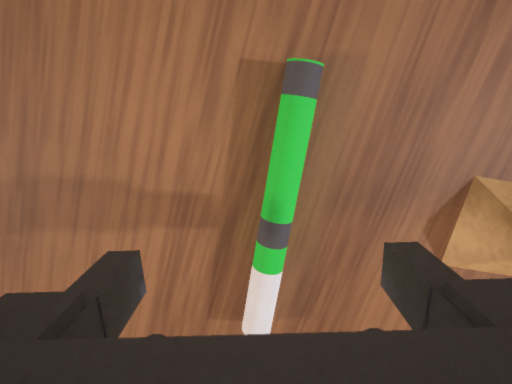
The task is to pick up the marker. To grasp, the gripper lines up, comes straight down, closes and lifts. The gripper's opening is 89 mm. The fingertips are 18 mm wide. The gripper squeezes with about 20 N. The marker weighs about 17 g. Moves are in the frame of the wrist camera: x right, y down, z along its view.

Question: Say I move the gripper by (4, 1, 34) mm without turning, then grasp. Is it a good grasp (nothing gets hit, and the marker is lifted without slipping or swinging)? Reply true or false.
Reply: false

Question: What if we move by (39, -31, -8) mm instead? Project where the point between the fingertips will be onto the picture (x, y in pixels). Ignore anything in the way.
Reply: (375, 184)

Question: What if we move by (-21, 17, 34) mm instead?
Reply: (217, 284)
